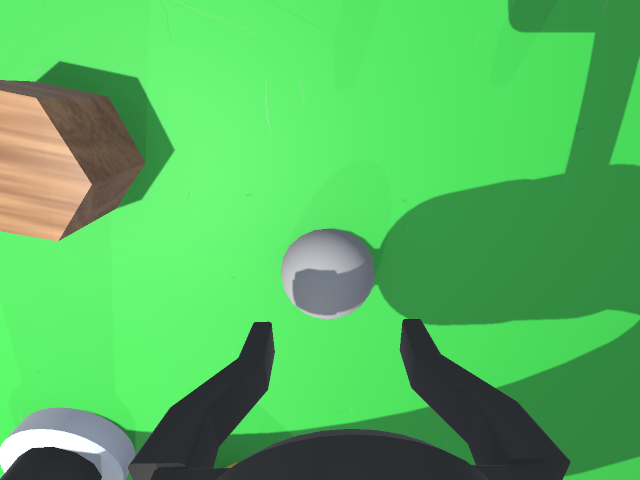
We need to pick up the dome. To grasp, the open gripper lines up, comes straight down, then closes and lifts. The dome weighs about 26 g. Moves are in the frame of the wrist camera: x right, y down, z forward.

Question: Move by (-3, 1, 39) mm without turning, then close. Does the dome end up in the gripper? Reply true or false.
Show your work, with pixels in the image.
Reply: Open fingertips: (277, 319) and (377, 317)
Their height above the table: 17 mm
Way in: clear.
The fingers overlap it by 8 mm from their tips.
They meet a corner or a slope.
That's too steep for friction to hold.
Answer: false

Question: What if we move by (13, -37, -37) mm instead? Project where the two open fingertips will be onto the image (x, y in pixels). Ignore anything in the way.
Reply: (294, 262) and (466, 258)

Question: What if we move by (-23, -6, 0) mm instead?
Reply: (223, 325) and (350, 322)

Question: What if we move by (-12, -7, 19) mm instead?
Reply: (254, 313) and (367, 311)

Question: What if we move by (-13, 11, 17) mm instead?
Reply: (251, 349) and (365, 347)

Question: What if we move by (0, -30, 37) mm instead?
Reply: (282, 265) and (384, 262)
